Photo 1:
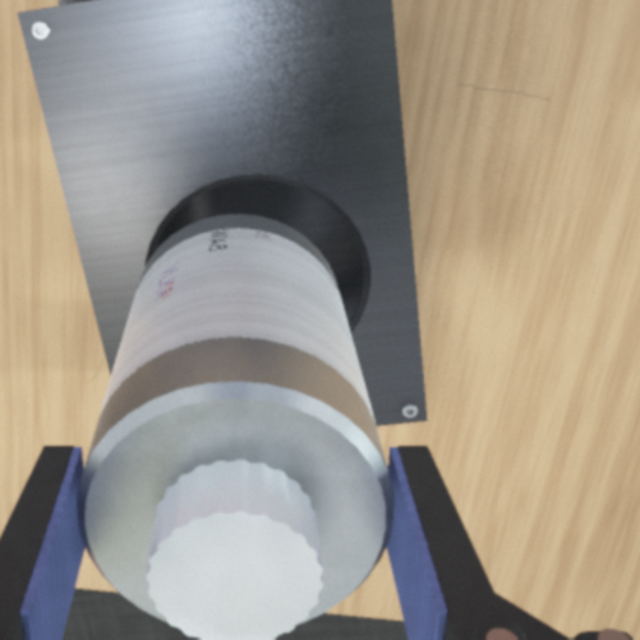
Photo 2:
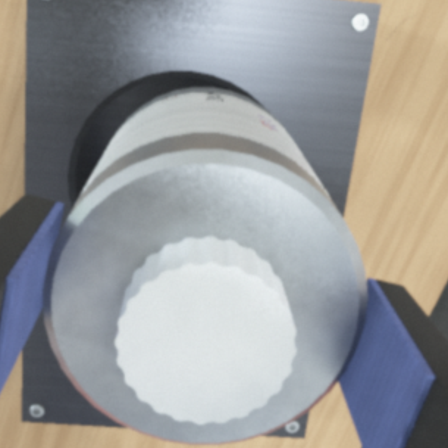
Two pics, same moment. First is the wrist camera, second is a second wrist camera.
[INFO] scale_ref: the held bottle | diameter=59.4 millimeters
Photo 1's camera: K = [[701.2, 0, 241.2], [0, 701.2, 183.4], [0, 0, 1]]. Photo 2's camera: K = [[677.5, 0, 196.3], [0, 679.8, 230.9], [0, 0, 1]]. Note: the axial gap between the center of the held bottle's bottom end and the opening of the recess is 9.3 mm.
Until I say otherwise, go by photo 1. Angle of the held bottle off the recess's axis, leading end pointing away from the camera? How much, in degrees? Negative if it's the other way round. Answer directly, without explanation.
0

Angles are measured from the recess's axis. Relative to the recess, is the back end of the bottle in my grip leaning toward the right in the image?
Yes

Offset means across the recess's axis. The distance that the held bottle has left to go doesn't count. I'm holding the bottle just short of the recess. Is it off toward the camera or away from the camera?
It's off away from the camera.

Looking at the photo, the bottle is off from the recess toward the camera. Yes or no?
No
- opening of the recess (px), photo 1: [257, 281]
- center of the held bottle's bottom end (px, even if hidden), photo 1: [237, 305]
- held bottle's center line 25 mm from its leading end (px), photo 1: [237, 352]
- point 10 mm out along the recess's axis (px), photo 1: [256, 297]
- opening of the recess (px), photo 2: [180, 185]
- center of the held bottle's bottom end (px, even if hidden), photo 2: [201, 188]
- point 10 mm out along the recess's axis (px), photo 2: [181, 194]
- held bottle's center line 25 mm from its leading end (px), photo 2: [202, 214]
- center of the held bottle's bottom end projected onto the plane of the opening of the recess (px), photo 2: [200, 180]
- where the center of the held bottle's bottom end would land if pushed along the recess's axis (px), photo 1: [239, 290]
